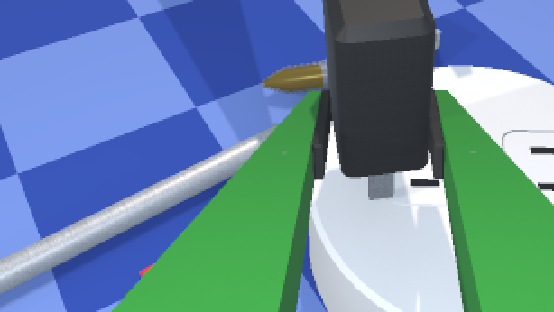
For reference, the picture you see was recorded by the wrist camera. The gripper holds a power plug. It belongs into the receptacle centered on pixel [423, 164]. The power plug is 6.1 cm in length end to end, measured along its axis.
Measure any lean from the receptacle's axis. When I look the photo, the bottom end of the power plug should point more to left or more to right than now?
left
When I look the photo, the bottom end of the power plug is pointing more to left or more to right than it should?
right
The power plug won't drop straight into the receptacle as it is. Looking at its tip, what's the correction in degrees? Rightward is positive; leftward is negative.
-3°
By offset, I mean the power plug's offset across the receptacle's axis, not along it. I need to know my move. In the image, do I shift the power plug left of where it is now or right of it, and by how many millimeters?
Right of it, 11.8 mm
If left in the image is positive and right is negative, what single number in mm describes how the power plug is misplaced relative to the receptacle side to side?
+11.8 mm
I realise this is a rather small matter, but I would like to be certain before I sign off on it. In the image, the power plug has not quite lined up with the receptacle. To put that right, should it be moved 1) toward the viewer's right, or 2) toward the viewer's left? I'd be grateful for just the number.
1
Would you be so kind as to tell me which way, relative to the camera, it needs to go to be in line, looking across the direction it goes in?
Away from the camera
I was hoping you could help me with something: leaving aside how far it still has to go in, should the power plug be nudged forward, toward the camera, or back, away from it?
back
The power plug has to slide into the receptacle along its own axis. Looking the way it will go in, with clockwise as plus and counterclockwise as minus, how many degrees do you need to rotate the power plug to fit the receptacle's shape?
+9°
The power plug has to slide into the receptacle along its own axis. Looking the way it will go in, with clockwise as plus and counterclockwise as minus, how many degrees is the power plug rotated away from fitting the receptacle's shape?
-9°
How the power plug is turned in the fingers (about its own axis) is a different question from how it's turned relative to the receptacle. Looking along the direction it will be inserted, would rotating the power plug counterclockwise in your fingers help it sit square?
No
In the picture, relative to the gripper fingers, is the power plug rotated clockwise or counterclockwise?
It's rotated counterclockwise.
